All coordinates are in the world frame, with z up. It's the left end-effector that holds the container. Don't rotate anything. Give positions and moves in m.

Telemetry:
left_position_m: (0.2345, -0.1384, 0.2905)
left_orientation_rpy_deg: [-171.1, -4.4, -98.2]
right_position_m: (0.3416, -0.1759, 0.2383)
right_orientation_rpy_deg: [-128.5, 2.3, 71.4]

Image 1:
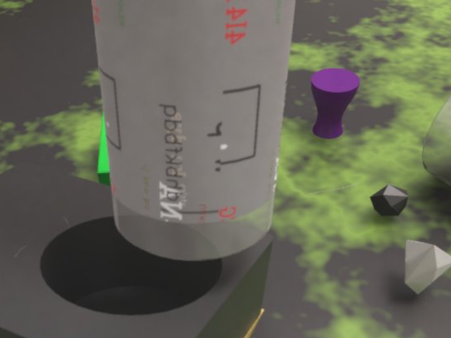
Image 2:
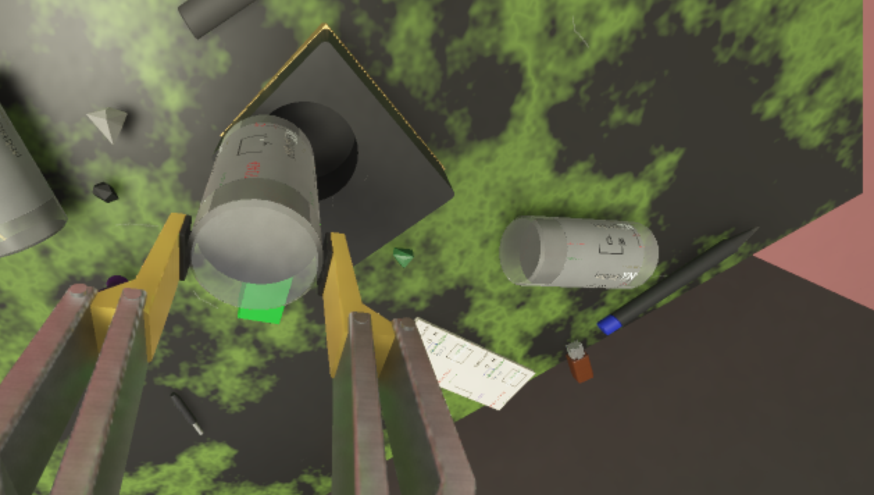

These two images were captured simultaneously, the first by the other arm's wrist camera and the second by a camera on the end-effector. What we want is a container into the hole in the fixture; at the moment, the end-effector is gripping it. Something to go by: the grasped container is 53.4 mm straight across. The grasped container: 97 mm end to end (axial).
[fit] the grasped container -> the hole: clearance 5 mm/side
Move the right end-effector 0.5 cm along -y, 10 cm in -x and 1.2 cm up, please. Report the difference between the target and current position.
(-0.1000, -0.0050, 0.0120)
